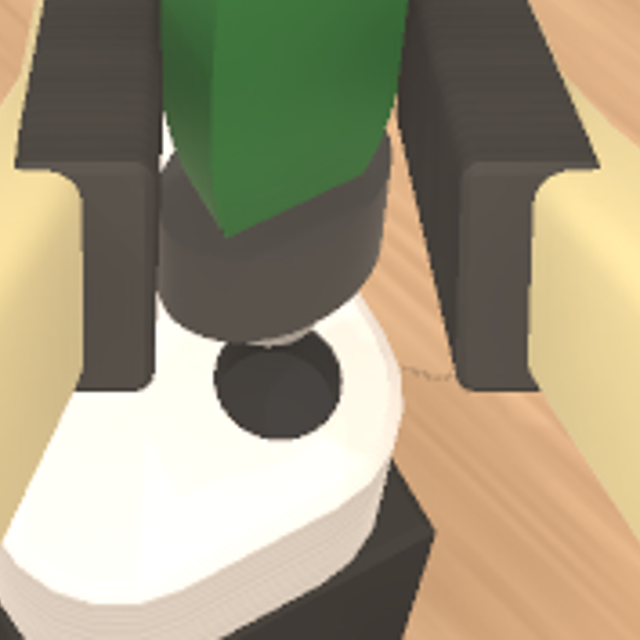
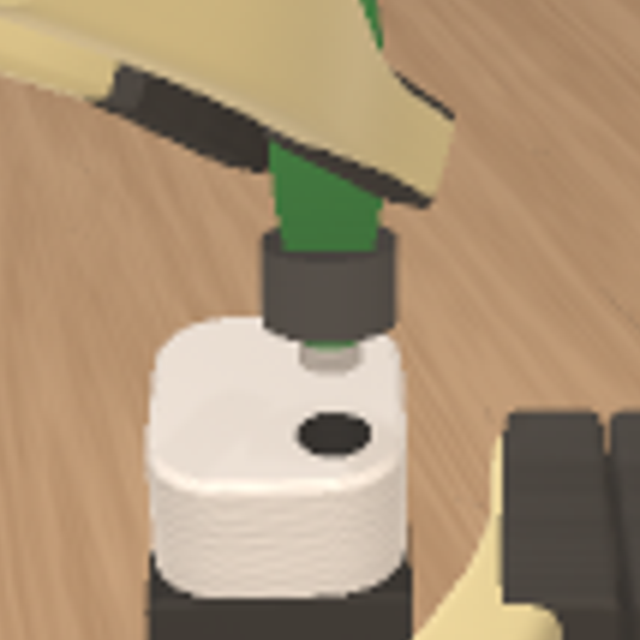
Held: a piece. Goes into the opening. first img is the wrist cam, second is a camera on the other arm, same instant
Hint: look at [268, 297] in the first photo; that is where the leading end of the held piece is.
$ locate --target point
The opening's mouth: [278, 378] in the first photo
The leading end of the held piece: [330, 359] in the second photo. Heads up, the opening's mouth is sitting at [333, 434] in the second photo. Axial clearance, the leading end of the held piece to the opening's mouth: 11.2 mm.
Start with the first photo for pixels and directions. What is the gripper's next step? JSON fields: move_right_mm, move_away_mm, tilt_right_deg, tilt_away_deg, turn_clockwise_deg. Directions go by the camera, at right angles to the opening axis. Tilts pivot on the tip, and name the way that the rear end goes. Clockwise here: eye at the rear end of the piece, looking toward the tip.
{"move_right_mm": 1.6, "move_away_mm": -1.9, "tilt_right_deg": 2, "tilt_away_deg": -3, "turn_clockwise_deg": 0}
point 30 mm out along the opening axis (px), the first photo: [301, 211]
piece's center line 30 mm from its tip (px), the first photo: [278, 88]
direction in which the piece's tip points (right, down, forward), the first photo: [0.00, 0.66, 0.75]
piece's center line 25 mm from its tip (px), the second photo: [328, 197]
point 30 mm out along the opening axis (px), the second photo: [330, 252]
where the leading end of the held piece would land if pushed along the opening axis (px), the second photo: [331, 424]
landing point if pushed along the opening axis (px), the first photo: [261, 354]
